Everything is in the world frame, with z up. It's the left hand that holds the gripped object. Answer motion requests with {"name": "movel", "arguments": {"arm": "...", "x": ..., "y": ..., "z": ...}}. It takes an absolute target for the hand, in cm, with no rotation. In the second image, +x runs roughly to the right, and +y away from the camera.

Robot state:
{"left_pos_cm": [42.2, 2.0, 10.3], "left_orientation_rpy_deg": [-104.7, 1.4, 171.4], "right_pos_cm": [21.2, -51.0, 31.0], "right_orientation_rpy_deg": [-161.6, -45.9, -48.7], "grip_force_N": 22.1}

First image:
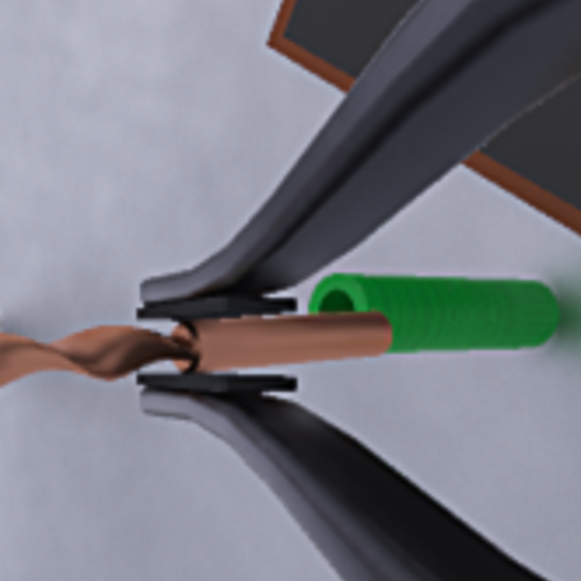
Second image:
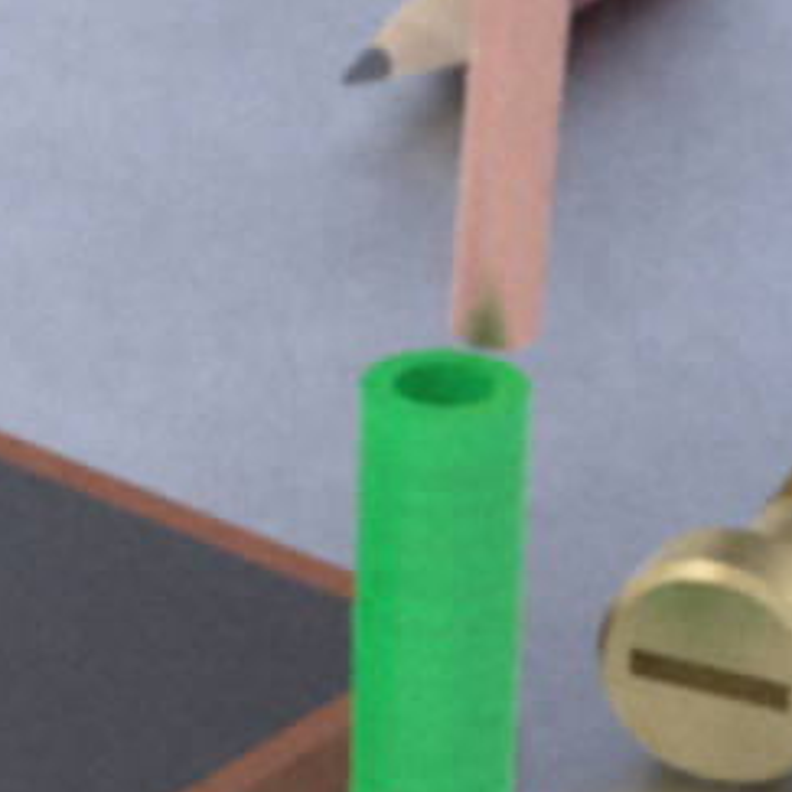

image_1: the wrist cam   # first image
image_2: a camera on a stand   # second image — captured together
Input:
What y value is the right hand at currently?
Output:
-51.0 cm

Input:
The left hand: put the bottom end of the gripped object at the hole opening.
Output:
{"name": "movel", "arguments": {"arm": "left", "x": 41.7, "y": 1.2, "z": 10.3}}

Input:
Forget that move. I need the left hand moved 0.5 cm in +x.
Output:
{"name": "movel", "arguments": {"arm": "left", "x": 42.7, "y": 2.0, "z": 10.3}}
